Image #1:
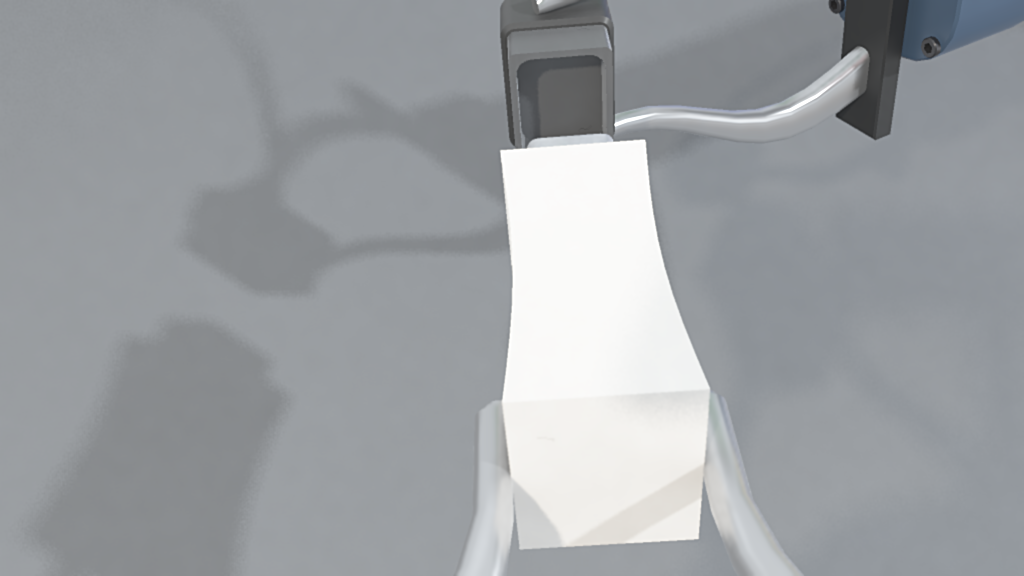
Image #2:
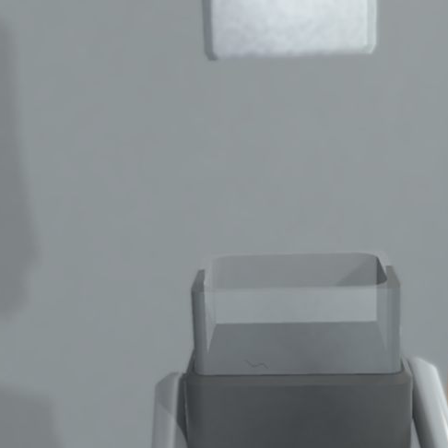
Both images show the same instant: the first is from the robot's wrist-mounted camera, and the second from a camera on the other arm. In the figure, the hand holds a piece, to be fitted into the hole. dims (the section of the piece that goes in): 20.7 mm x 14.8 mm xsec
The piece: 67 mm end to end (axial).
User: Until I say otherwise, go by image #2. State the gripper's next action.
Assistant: It's lined up and straight, so push it straight in.
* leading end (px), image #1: (571, 184)
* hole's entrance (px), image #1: (562, 111)
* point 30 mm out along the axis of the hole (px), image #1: (572, 190)
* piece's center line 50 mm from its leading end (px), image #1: (595, 378)
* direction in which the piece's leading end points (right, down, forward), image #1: [-0.01, -0.62, 0.79]
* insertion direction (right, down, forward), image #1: [-0.01, -0.62, 0.79]
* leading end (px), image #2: (289, 56)
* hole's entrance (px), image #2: (294, 269)
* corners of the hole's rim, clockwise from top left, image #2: (213, 256), (375, 252), (390, 285), (201, 289)
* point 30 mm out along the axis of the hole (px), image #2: (289, 40)
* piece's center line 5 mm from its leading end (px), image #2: (288, 15)
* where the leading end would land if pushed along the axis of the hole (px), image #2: (294, 269)
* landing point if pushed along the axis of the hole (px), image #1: (562, 111)
